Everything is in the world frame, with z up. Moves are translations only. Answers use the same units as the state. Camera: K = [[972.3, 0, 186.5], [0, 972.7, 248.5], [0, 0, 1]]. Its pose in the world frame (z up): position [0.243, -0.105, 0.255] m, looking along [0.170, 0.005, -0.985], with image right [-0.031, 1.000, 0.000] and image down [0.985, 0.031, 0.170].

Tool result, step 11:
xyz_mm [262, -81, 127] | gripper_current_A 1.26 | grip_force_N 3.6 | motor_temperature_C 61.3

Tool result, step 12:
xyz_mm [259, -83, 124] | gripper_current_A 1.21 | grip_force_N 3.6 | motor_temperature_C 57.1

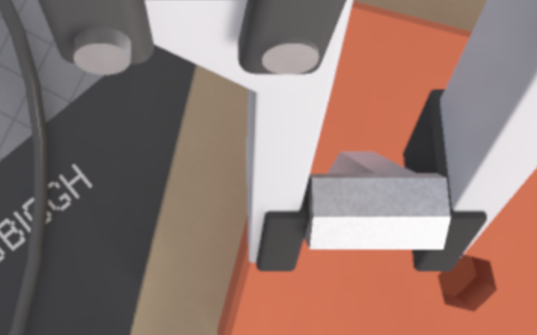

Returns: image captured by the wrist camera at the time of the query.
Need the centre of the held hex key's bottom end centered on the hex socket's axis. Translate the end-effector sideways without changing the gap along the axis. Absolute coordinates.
[276, -62, 124]
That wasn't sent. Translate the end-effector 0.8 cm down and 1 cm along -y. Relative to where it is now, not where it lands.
[0, -10, -8]
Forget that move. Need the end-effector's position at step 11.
[262, -81, 127]
